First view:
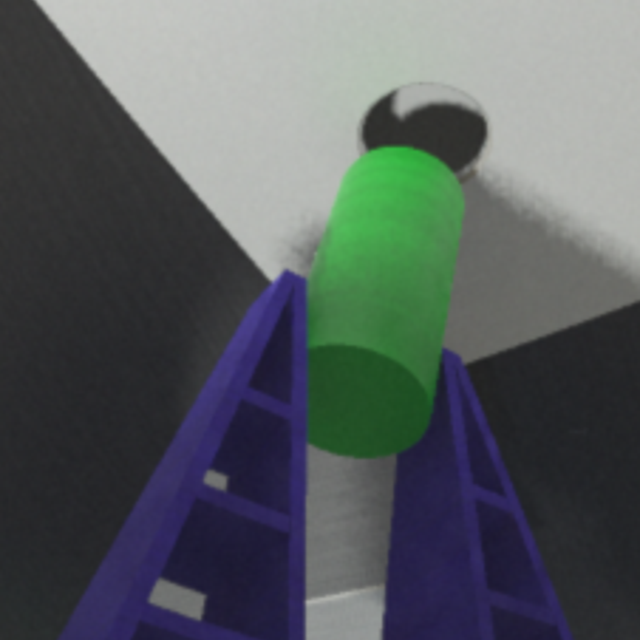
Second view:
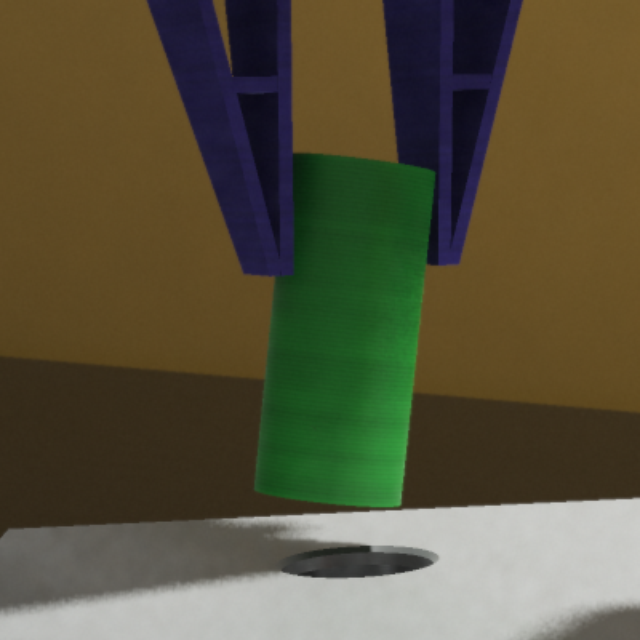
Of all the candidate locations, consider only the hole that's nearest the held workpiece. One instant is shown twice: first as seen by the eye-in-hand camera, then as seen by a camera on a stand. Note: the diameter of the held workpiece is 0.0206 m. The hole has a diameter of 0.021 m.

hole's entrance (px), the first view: [424, 140]
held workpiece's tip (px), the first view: [400, 201]
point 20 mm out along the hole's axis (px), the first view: [427, 219]
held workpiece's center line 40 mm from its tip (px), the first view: [358, 370]
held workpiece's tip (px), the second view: [327, 497]
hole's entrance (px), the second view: [357, 561]
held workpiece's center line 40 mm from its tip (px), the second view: [356, 210]
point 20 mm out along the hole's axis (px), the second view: [350, 417]
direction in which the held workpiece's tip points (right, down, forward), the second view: [-0.11, 0.99, 0.11]
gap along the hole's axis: 8.1 mm
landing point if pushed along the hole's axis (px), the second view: [330, 553]
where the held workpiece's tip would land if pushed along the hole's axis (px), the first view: [400, 170]
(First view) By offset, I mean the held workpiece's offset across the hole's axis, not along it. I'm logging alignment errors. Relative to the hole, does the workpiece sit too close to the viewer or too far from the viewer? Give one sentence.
It sits too far from the viewer.
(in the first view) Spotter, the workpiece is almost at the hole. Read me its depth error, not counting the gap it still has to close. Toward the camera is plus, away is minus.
-6.3 mm
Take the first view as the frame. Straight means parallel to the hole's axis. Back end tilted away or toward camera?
toward
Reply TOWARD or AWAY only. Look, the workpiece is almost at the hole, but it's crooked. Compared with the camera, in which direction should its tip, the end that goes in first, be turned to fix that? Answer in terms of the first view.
TOWARD
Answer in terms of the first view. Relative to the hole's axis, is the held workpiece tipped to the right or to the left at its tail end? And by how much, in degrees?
left, 8 deg
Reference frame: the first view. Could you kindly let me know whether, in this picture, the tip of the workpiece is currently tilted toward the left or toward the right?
The tip is tilted toward the right.
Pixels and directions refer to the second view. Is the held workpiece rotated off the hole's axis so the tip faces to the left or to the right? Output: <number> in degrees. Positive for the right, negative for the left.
-9
